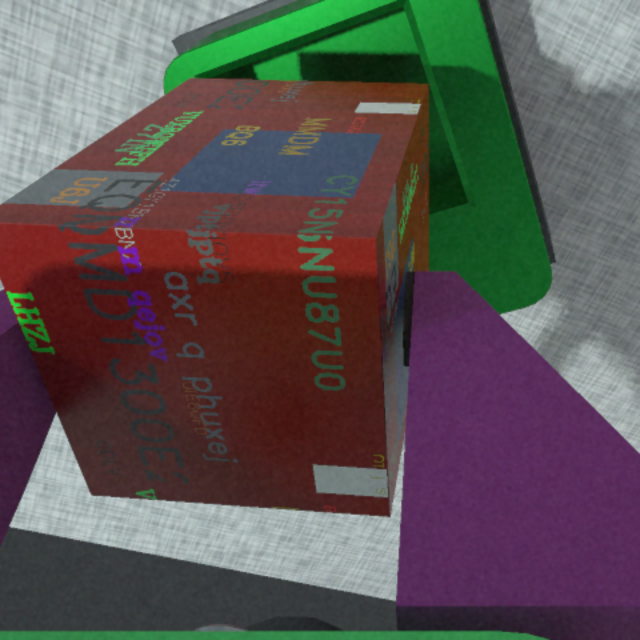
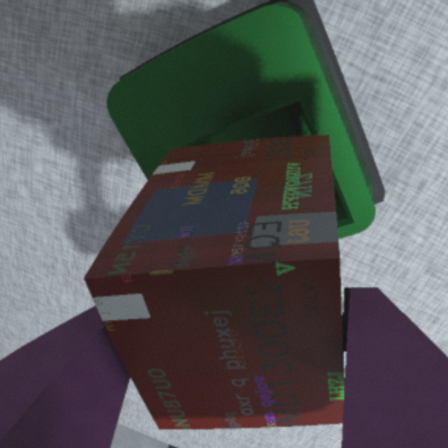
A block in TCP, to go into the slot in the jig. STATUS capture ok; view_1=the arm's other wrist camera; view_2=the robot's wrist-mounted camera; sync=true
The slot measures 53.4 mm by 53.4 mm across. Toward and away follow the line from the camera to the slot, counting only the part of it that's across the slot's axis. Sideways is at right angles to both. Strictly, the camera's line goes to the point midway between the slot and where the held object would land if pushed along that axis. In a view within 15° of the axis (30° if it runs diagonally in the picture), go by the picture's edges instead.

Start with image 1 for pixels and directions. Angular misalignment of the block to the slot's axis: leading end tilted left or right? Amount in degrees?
3° right
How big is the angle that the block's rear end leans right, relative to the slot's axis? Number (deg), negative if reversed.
-3
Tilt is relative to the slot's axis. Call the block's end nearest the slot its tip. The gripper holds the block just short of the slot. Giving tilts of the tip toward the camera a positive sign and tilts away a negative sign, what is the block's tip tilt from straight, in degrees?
+2°
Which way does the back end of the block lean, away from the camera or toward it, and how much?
Away from the camera, 2 degrees.
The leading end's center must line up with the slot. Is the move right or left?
right
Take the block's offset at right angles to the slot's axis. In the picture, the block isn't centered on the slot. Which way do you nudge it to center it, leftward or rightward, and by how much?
Rightward, 1 mm
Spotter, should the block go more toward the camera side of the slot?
Yes
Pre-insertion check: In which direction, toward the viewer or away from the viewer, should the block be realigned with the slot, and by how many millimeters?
Toward the viewer, 4 mm
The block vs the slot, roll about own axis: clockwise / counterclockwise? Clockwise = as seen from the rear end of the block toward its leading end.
clockwise
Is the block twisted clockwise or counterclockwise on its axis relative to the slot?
clockwise
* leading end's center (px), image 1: (319, 193)
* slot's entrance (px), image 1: (343, 146)
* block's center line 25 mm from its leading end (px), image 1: (291, 243)
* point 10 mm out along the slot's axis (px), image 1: (337, 159)
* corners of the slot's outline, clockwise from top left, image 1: (204, 80), (402, 7), (468, 206), (294, 258)
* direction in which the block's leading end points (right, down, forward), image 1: [0.09, -0.55, 0.83]
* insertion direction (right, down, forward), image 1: [0.03, -0.55, 0.83]
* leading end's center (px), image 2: (257, 210)
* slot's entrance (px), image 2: (262, 186)
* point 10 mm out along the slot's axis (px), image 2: (258, 197)
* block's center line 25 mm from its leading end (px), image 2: (248, 249)
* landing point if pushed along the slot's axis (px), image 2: (267, 180)
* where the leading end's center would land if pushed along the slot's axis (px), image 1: (334, 156)
